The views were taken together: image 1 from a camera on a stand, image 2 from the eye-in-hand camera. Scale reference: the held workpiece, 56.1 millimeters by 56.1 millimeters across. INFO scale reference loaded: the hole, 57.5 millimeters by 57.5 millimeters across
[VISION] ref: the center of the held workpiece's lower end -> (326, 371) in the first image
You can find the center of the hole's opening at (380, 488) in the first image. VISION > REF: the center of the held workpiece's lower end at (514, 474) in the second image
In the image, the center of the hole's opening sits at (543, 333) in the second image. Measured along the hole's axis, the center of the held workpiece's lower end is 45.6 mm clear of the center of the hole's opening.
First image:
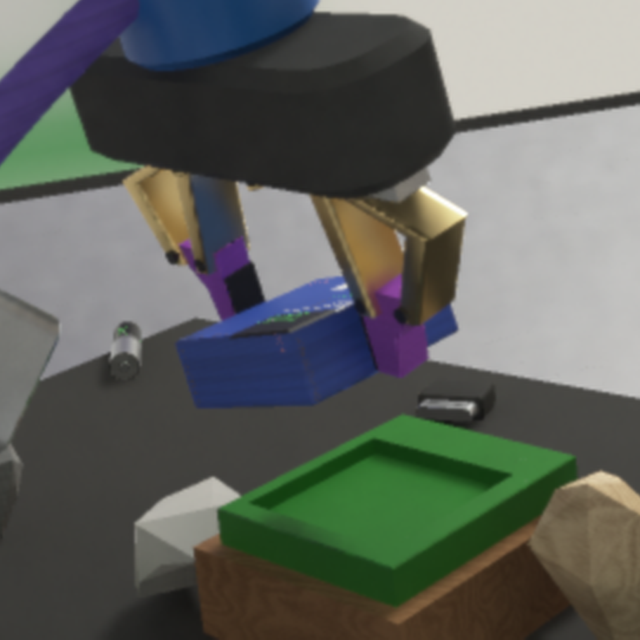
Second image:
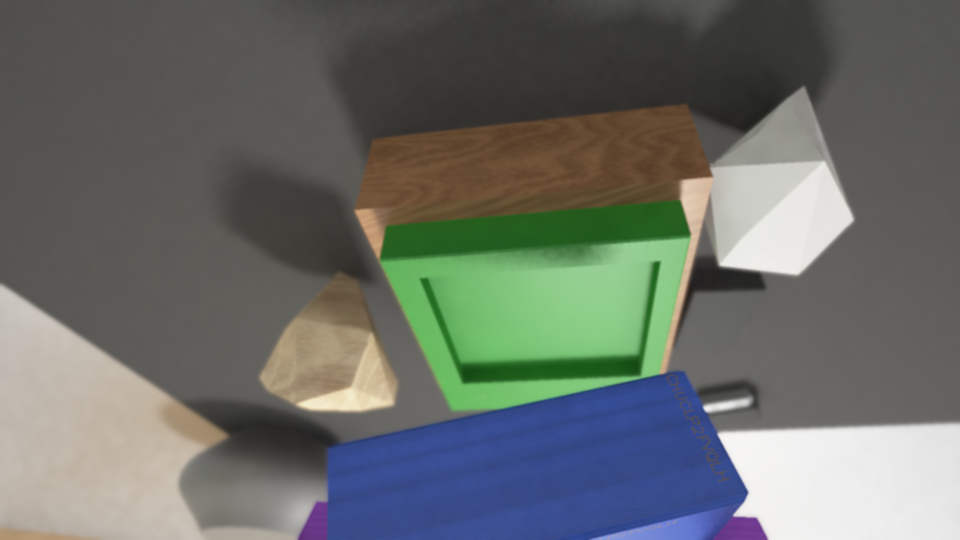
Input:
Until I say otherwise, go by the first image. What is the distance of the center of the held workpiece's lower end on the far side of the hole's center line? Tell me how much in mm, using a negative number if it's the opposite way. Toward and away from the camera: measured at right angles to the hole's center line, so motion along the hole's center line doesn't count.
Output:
-20.3

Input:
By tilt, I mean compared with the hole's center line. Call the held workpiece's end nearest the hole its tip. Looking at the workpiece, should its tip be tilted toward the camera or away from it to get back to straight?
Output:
away

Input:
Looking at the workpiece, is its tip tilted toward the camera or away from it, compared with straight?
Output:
toward

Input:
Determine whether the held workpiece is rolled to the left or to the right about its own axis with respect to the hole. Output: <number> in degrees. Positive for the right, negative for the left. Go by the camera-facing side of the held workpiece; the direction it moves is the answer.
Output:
-5

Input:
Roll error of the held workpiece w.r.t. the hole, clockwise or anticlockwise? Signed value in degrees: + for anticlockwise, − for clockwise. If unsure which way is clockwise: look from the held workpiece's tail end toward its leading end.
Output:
-5

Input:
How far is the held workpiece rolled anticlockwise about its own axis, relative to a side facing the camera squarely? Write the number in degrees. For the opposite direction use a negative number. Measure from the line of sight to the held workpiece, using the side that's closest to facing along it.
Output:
+36

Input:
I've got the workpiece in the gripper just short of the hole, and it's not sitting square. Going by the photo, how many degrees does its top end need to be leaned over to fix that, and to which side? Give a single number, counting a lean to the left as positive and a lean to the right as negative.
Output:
-11°

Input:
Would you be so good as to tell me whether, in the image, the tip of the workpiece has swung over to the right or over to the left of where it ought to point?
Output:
It has swung 11° over to the right.

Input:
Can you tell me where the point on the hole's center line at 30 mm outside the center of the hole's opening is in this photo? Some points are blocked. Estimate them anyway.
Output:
(369, 394)

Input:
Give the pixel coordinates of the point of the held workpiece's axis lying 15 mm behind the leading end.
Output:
(310, 321)

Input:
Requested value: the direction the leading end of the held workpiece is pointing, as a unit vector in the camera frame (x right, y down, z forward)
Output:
[0.31, 0.95, -0.01]

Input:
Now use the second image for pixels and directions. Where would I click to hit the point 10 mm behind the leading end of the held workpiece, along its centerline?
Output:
(527, 527)

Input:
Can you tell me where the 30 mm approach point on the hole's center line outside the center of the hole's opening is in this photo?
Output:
(548, 438)

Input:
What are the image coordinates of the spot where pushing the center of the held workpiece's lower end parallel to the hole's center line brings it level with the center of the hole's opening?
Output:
(513, 286)

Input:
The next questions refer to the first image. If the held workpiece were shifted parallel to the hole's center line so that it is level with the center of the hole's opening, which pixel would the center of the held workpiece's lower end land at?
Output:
(344, 522)
